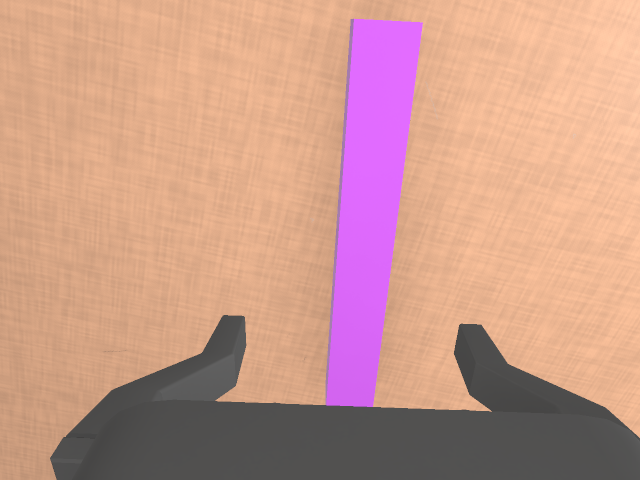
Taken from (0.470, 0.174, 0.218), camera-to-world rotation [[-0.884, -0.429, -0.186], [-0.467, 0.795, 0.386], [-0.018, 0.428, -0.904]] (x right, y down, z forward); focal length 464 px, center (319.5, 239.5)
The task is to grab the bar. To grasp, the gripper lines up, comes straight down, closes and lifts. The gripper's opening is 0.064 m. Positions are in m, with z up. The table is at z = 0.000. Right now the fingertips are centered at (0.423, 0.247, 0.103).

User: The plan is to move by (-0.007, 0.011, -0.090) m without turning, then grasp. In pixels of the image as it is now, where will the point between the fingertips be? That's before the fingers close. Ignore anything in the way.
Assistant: (345, 244)

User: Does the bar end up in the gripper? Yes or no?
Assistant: Yes

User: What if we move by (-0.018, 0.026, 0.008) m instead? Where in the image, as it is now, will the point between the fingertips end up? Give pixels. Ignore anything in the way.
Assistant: (361, 431)

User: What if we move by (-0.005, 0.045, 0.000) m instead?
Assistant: (298, 434)

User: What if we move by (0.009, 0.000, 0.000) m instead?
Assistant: (325, 324)

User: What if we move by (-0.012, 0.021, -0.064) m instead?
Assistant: (344, 292)
